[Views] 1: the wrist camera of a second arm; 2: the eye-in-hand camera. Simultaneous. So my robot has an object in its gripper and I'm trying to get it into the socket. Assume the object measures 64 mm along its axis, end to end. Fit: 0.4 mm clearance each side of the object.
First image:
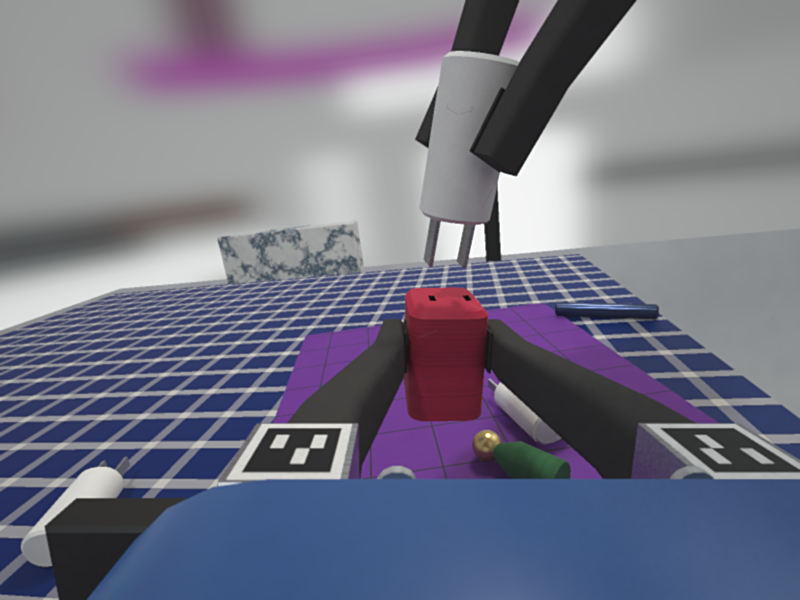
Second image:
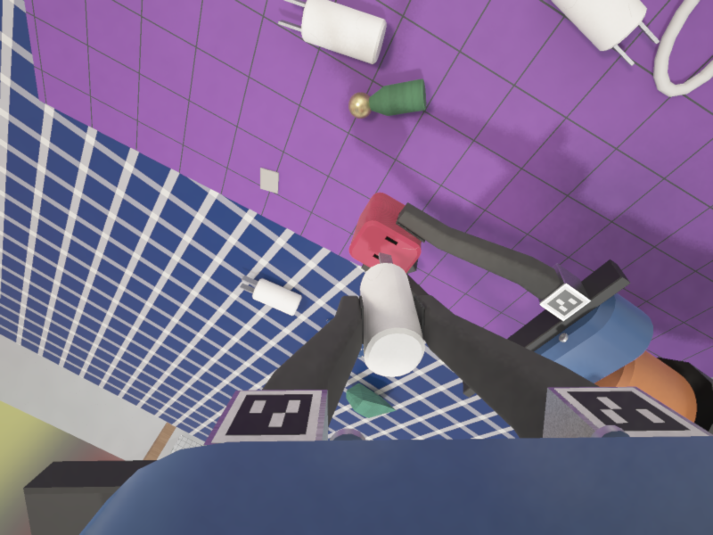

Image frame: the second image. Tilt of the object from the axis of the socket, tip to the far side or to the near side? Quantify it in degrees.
4° to the far side

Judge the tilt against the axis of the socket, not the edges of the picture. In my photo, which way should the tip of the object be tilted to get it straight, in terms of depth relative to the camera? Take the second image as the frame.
Toward the camera

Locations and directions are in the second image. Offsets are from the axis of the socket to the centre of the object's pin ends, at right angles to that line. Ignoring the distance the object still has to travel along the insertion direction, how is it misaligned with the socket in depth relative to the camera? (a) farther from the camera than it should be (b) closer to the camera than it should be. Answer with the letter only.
a

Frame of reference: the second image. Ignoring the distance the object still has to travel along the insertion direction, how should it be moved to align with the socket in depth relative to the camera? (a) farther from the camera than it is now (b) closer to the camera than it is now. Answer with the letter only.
b

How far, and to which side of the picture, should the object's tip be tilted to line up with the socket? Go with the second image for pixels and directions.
10° to the right

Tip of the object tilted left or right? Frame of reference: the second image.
Left

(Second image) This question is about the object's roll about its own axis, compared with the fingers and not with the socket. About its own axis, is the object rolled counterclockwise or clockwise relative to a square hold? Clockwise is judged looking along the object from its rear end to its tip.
Clockwise

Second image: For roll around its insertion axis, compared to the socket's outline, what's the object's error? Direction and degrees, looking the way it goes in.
Counterclockwise 12°

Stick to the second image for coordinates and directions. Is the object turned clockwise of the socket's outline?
No.
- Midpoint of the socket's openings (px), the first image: x=449, y=298
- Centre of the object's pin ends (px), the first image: x=444, y=264
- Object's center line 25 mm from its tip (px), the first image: x=458, y=192
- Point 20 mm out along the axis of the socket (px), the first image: x=451, y=242
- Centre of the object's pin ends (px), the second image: x=380, y=265
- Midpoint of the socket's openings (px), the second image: x=385, y=249
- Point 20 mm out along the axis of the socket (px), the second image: x=381, y=270
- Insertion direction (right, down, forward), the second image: [0.16, -0.55, 0.82]
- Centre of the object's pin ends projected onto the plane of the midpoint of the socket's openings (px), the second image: x=383, y=252
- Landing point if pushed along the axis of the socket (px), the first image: x=443, y=298
